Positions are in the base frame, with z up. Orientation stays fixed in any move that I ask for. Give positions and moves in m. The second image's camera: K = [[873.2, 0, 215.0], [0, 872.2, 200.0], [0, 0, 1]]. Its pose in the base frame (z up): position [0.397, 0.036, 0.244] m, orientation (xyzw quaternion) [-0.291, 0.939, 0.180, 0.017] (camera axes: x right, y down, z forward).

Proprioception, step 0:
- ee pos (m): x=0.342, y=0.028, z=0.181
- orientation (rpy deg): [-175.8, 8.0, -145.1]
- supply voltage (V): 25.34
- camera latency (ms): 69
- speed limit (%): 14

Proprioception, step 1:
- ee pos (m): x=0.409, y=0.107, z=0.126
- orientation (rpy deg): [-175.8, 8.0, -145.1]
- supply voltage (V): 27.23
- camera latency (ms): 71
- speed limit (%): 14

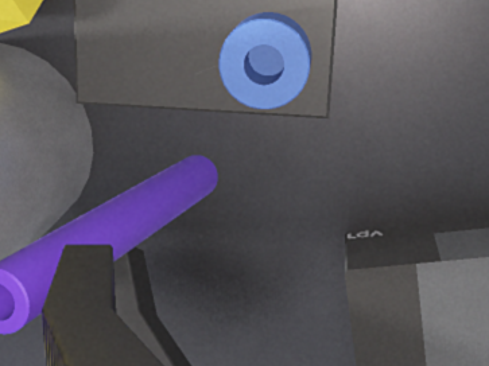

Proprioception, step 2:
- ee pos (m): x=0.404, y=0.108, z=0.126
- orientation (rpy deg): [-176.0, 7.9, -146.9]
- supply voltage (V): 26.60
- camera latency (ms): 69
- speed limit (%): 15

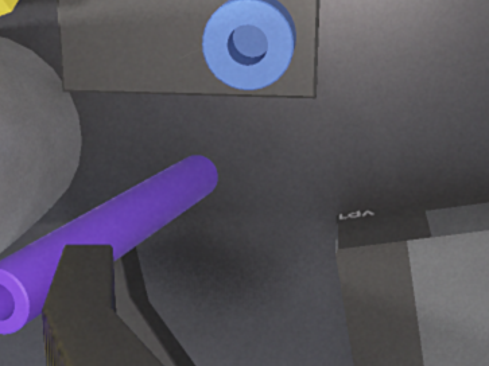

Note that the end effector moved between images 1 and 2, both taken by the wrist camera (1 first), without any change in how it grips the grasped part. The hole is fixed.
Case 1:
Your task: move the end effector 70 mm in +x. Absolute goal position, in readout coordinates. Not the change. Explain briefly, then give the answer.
Now at x=0.404, y=0.108, z=0.126
Move by x=0.070, y=0.000, z=0.000
x: 0.404 + 0.070 = 0.474
y: 0.108 + 0.000 = 0.108
z: 0.126 + 0.000 = 0.126
So: x=0.474, y=0.108, z=0.126
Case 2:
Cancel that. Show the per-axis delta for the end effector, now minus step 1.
x=-0.005, y=0.001, z=0.000
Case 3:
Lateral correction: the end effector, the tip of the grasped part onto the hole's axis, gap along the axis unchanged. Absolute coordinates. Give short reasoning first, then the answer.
Now at x=0.404, y=0.108, z=0.126
Move by x=0.007, y=-0.026, z=0.000
x: 0.404 + 0.007 = 0.411
y: 0.108 - 0.026 = 0.082
z: 0.126 + 0.000 = 0.126
So: x=0.411, y=0.082, z=0.126
